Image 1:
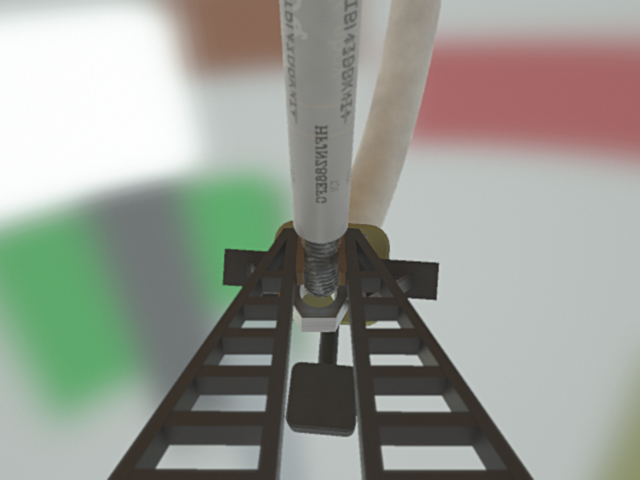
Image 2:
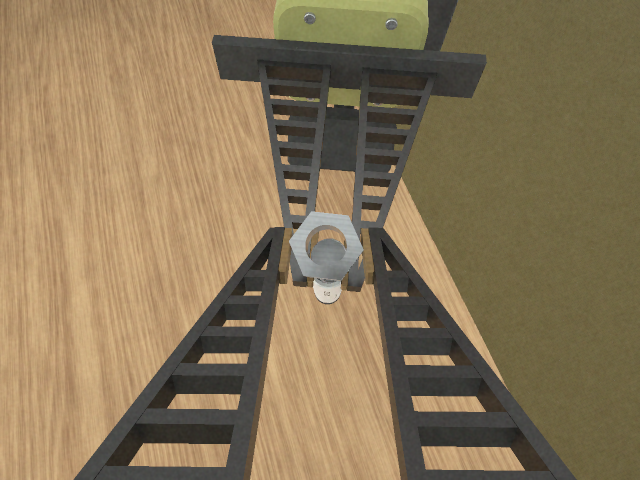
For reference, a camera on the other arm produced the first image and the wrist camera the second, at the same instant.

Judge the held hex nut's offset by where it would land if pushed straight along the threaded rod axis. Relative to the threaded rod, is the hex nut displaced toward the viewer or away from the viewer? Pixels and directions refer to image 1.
Toward the viewer

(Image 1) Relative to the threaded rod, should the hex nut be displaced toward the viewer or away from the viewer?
Away from the viewer

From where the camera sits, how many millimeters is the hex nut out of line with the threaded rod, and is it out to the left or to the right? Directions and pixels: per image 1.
1 mm, to the left

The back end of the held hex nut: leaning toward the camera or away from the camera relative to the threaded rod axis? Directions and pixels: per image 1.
away

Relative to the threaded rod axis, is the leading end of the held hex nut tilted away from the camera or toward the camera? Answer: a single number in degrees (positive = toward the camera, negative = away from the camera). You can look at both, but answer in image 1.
+5

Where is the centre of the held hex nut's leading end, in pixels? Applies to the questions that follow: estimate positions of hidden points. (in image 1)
[318, 291]

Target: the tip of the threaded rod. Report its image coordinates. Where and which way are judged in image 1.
[320, 283]

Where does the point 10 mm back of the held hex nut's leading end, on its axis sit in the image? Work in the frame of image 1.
[317, 305]

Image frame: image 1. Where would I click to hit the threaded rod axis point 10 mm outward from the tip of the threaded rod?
[320, 301]

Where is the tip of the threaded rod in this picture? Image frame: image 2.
[328, 256]

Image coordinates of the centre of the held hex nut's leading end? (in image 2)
[327, 248]

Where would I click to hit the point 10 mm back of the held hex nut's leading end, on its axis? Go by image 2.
[326, 245]

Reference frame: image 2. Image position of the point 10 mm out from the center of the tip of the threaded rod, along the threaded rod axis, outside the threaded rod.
[329, 250]

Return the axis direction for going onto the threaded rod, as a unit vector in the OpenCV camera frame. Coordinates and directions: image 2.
[0.01, 0.20, 0.98]

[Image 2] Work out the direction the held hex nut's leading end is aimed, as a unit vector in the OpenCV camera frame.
[0.05, 0.11, 0.99]

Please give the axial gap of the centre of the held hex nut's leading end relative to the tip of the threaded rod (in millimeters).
1 mm

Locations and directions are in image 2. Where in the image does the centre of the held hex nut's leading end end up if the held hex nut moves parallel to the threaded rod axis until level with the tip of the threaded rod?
[327, 249]

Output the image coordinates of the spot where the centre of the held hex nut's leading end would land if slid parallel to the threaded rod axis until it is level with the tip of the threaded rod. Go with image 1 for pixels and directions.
[318, 288]

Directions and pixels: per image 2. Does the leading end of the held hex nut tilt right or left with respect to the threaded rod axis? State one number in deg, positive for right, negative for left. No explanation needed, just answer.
+2

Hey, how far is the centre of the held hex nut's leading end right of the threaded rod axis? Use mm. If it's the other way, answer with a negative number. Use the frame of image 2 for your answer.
-1
